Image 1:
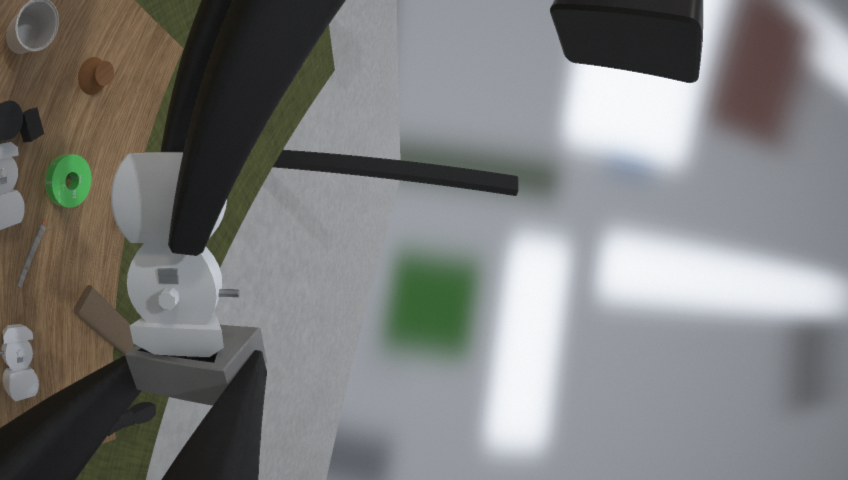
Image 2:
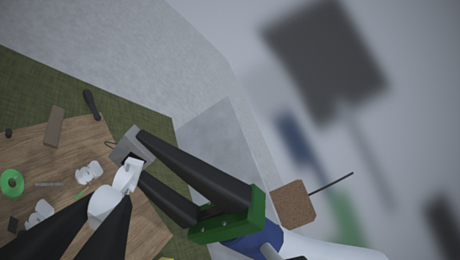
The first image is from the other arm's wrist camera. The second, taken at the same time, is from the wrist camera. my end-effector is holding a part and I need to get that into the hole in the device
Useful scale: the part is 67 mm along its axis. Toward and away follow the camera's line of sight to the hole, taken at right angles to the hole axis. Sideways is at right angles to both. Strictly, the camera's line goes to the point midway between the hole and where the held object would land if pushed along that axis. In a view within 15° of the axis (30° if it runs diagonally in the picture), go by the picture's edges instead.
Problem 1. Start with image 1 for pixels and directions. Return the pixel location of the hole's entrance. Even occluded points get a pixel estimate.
[183, 346]
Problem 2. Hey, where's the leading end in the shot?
[184, 349]
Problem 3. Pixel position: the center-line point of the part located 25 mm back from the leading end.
[174, 283]
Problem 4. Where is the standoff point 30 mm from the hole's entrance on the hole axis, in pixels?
[166, 268]
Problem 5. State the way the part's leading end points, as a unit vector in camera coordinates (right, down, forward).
[-0.10, 0.97, 0.21]
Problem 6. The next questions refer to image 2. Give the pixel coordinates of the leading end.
[136, 166]
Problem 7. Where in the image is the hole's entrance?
[131, 163]
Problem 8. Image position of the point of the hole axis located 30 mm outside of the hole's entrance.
[113, 186]
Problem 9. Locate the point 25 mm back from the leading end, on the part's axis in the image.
[122, 184]
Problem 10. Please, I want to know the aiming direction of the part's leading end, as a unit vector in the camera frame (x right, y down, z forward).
[0.10, -0.47, 0.87]
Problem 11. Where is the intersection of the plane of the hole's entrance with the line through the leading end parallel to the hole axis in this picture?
[136, 165]
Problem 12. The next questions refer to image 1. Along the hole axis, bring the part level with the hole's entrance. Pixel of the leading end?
[184, 353]
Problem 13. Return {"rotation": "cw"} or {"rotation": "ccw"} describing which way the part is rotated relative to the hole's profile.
{"rotation": "ccw"}
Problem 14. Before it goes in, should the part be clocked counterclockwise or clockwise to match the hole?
clockwise
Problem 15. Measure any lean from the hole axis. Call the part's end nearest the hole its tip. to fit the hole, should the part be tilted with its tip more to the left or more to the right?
right
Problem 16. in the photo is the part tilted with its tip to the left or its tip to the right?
left
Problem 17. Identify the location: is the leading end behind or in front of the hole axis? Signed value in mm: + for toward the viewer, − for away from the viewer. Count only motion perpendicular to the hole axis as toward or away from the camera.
5.5
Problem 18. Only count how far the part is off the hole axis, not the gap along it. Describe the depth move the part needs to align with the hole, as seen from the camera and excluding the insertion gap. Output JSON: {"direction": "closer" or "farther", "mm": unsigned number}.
{"direction": "farther", "mm": 5.5}
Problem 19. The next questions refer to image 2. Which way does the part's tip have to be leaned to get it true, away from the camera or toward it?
Toward
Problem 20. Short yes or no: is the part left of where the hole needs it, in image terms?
No
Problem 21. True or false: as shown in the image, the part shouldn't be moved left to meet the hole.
False
